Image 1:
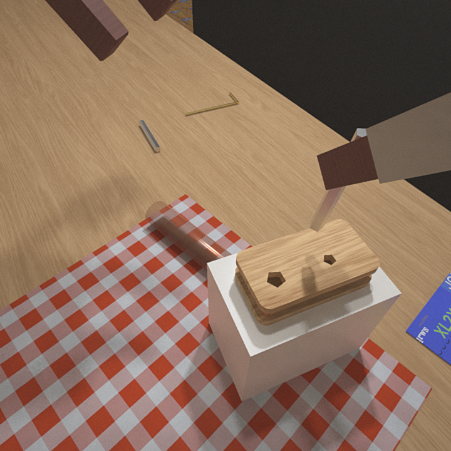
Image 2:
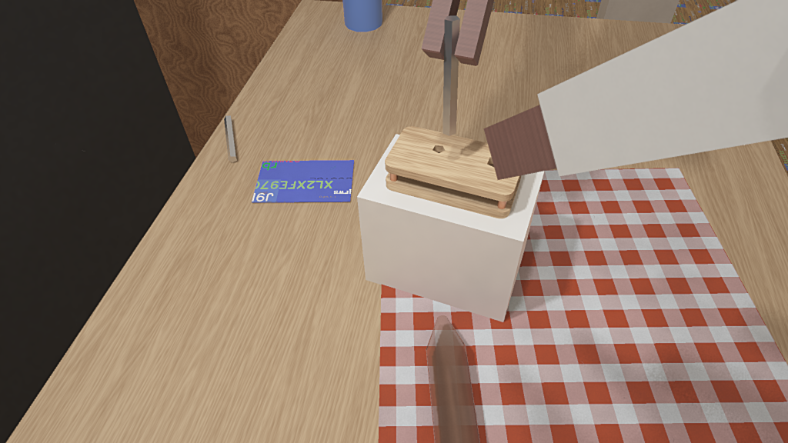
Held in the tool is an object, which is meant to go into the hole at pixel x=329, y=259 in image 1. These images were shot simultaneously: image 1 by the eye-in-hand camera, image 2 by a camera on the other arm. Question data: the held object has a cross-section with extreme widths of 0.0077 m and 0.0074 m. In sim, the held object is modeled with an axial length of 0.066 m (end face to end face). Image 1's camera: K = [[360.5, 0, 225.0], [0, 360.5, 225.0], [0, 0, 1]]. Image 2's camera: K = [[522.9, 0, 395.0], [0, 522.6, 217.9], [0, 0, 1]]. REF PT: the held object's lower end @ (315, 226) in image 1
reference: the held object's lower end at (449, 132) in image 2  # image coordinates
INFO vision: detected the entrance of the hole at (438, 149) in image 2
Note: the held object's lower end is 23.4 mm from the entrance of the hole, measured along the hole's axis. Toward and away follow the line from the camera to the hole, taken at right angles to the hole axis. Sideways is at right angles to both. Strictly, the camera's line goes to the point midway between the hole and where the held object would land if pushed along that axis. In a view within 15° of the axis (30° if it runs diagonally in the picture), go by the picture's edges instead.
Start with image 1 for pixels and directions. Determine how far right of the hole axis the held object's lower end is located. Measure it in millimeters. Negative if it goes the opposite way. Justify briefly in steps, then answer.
Tip at (315, 226), hole at (329, 259)
Gap along the axis ≈ 23.4 mm
Pushed straight in, it lands at (307, 250)
Its miss has a component of 23.3 px left
Scale that way ≈ 1.68 px/mm
Offset = 23.3 / 1.68 = 13.9 mm
Answer: -13.9

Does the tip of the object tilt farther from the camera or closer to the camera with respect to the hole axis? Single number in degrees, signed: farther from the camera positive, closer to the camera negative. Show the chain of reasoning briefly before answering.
Tip at (315, 226)
50 mm back along its center line: (349, 161)
If it were straight, that would be at (338, 156)
The difference has a component of 1.0 px closer to the camera
At about 1.32 px/mm, that's 1.0 / 1.32 = 0.8 mm
Its upper end leans asin(0.8 / 50) = 1° that way, so its tip points farther from the camera
Answer: 1

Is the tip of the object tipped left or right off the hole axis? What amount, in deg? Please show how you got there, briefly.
Tip at (315, 226)
50 mm back along its center line: (349, 161)
If it were straight, that would be at (338, 156)
The difference has a component of 12.6 px right
At about 2.22 px/mm, that's 12.6 / 2.22 = 5.7 mm
Its upper end leans asin(5.7 / 50) = 7° that way, so its tip points left
Answer: 7 degrees left

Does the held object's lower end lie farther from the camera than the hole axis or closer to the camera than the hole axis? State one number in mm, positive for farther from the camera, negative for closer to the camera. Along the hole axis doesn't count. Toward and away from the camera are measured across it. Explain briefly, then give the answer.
Image 1: tip at (315, 226), hole at (329, 259)
Image 2: tip at (449, 132), hole at (438, 149)
Let g be the gap along the axis, d the offset away from image 1's camera, and s the offset to the right in image 1
s ≈ -13.8 mm
In image 1 it looks 14.6 mm out along the axis: 0.63 g + 0.78 d + 0.04 s = 14.6
In image 2 it looks 9.9 mm out along the axis: 0.77 g - 0.28 d + 0.58 s = 9.9
Solving: g = 23.4 mm, d = 0.5 mm
Answer: 0.5
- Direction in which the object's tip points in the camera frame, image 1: [-0.12, 0.60, 0.79]
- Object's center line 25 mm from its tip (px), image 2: (450, 93)
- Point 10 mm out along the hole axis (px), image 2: (439, 136)
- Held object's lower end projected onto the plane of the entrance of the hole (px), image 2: (447, 162)
